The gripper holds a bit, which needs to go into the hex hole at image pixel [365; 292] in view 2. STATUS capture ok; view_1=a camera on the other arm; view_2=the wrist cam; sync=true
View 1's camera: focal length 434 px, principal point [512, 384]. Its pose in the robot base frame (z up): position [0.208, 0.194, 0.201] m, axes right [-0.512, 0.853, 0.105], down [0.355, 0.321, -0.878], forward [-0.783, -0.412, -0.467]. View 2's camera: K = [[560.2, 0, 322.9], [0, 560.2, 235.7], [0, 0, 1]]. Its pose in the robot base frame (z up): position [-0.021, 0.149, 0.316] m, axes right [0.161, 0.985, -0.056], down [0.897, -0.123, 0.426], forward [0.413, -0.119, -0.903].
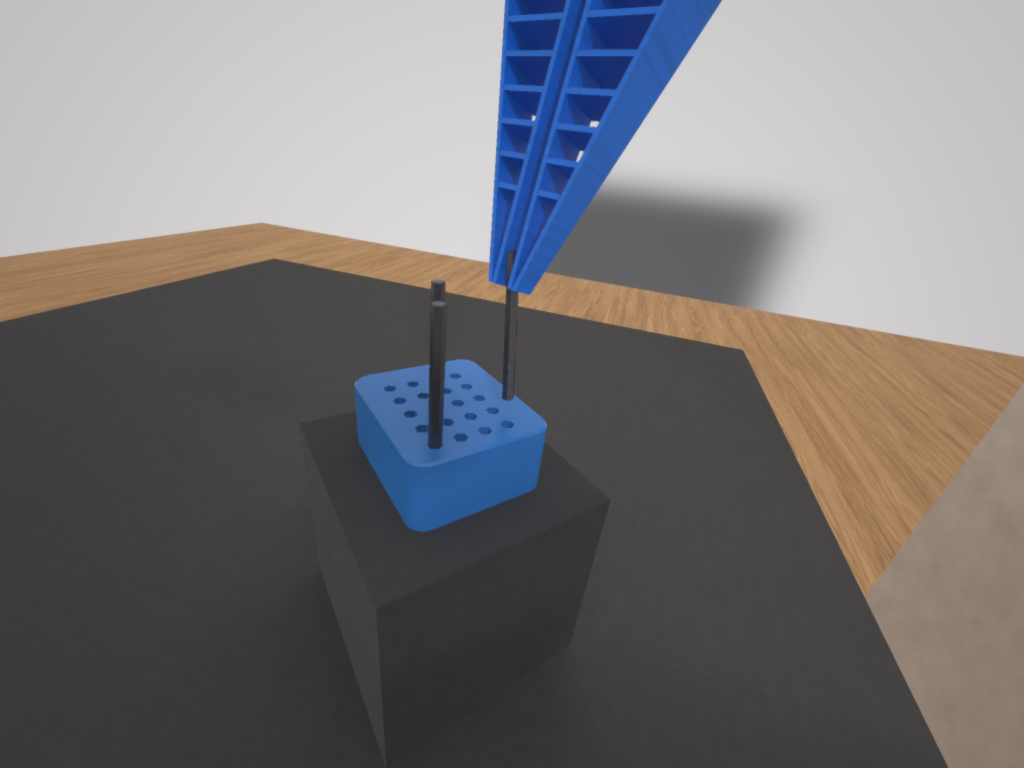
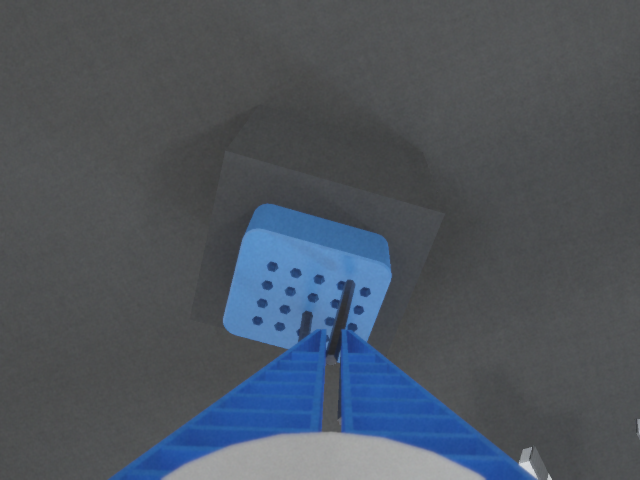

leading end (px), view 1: [507, 398]
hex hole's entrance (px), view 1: [507, 424]
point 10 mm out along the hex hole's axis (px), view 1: [510, 399]
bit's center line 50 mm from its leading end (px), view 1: [513, 254]
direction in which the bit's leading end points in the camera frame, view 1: [-0.04, 0.92, 0.39]
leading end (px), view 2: [350, 283]
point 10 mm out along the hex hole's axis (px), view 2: [365, 305]
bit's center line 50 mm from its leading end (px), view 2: [331, 358]
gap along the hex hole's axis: 5.0 mm
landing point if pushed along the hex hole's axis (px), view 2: [350, 277]
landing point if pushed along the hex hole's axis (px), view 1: [506, 410]
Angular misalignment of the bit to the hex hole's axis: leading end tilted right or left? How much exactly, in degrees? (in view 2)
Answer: right, 6°
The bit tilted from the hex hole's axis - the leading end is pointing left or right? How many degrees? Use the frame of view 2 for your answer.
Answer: right, 6°
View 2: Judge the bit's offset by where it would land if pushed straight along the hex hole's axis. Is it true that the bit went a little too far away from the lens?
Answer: No
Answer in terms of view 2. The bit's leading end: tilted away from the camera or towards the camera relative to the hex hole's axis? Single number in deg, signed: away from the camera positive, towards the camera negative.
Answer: 2
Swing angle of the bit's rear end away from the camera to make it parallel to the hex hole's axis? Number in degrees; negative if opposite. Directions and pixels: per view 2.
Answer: 2
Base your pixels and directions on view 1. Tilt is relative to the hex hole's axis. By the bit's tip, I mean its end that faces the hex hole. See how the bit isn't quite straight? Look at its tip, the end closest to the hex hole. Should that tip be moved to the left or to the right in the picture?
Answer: Left
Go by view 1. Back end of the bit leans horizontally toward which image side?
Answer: Left
